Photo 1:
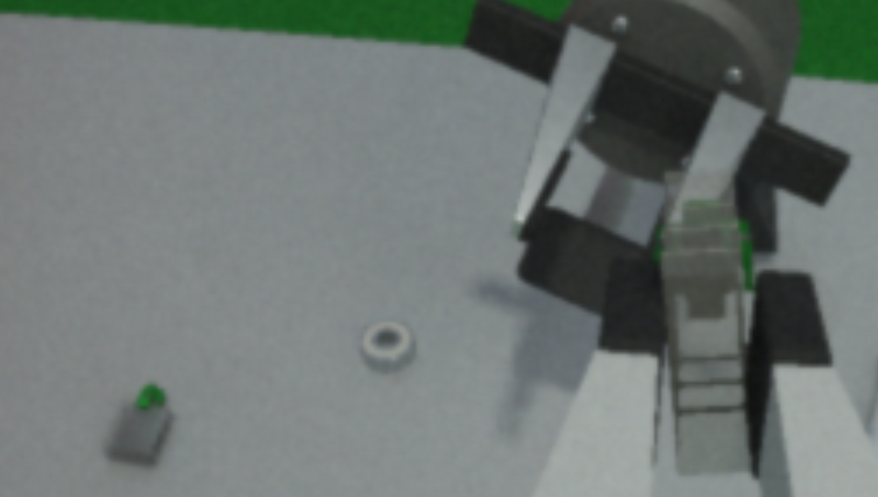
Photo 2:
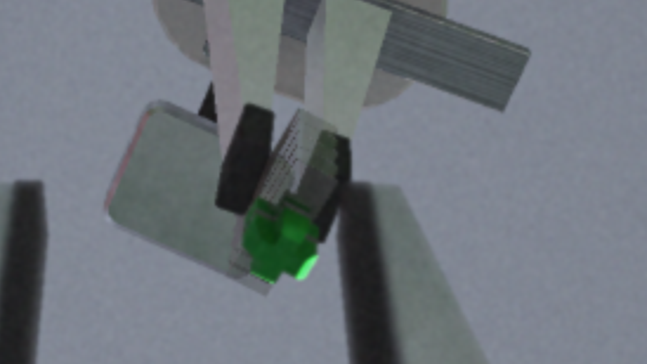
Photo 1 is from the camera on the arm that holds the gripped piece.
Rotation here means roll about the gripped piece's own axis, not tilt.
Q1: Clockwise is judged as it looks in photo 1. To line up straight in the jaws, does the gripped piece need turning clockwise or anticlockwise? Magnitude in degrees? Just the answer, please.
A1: 8.5° clockwise
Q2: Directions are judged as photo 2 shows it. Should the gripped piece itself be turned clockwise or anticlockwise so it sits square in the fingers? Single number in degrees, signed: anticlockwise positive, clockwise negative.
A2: 8.5
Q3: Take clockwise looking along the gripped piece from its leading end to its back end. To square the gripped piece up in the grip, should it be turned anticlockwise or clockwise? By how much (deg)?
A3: 8.5° anticlockwise
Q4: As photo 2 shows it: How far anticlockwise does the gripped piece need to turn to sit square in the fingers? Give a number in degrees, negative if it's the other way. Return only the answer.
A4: 8.5
